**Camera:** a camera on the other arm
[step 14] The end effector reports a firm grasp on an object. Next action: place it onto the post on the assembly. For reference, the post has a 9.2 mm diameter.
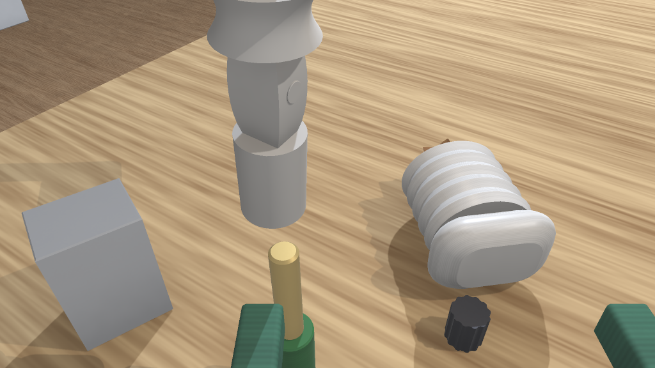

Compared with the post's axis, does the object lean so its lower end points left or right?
Left
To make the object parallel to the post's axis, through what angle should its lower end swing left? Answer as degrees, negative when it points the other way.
-2
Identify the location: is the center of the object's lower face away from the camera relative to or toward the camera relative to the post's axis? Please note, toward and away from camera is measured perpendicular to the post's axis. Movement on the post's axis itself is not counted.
Toward
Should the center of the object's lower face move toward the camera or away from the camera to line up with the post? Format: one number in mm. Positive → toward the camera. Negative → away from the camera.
-1.1
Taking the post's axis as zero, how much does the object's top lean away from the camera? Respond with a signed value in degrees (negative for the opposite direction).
-5
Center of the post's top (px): [283, 250]
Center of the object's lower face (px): [273, 204]
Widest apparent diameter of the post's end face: 26 px
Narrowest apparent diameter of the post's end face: 19 px
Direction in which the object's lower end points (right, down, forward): [-0.05, 0.72, 0.69]
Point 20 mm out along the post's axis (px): [278, 199]
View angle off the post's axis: 43°
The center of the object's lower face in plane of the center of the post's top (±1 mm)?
No
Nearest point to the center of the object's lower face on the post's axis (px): [278, 201]
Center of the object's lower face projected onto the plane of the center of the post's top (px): [278, 254]
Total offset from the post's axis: 1.8 mm
